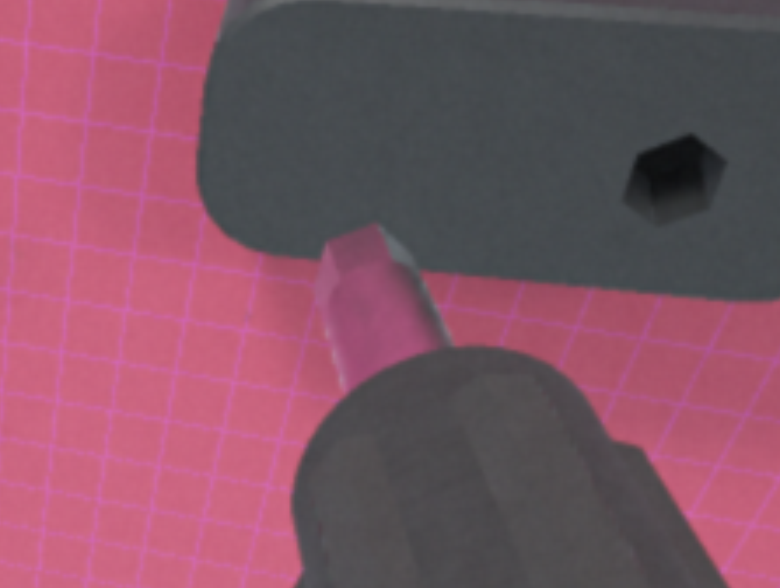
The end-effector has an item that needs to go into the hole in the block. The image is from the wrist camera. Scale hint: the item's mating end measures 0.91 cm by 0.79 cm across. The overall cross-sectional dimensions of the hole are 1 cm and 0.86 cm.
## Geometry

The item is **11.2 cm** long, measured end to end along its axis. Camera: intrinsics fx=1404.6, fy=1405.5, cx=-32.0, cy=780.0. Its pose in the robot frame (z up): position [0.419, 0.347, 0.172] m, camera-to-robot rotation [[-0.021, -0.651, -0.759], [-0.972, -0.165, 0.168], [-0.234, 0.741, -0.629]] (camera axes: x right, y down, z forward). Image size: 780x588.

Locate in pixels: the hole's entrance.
(673, 181)
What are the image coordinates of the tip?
(360, 270)
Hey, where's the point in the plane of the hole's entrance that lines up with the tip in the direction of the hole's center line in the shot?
(375, 140)
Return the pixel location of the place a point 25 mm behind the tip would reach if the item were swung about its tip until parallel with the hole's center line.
(342, 427)
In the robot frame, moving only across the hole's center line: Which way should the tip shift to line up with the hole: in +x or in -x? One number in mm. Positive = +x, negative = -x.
-1.6
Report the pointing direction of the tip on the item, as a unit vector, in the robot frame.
[-0.16, 0.16, -0.97]
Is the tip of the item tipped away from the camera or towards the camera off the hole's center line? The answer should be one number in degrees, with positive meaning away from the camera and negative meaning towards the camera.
6.1
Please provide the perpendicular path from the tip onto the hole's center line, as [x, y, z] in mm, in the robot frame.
[-1.6, -30.1, 0.0]
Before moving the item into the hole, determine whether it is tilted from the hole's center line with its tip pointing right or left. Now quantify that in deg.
11.7° left
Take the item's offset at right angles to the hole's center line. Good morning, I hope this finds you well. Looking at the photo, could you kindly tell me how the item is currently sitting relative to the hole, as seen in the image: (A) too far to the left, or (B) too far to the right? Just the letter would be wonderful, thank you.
A
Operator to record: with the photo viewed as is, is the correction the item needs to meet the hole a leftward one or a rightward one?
Rightward
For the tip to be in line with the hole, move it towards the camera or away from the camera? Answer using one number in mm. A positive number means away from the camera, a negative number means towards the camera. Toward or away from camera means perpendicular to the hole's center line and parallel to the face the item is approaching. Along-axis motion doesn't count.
10.1
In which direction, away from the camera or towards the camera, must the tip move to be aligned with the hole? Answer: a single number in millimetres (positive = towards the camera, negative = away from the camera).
-10.1
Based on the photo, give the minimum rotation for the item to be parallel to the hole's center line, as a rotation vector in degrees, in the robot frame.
[-10, -9, 0]
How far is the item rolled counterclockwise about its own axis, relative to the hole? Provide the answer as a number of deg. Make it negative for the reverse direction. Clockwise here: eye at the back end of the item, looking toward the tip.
-6.8
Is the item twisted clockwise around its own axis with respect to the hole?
Yes
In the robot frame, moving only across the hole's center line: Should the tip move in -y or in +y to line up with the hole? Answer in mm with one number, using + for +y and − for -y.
-30.1
